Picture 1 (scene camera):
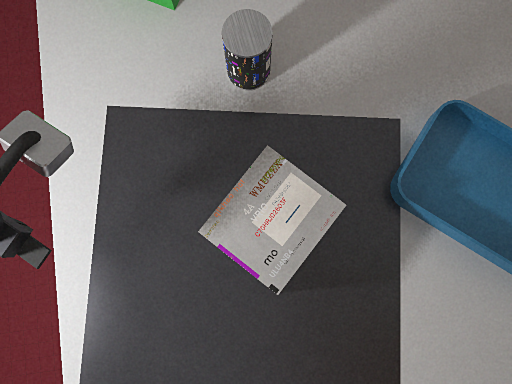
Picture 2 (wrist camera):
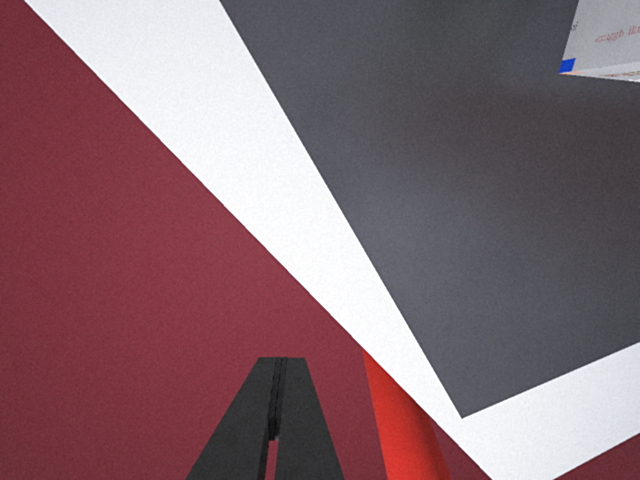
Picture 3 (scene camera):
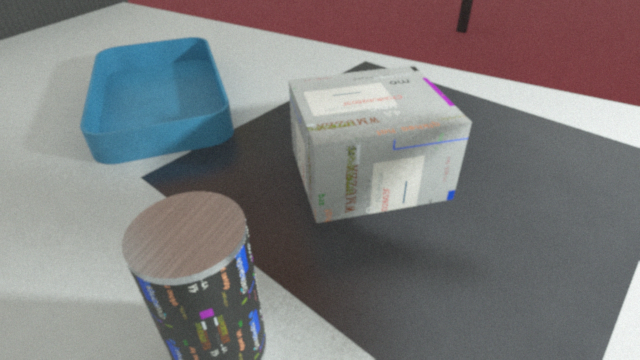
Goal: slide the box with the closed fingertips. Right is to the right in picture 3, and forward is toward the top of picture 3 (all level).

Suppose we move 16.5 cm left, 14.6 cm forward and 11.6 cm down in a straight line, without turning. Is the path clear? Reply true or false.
false
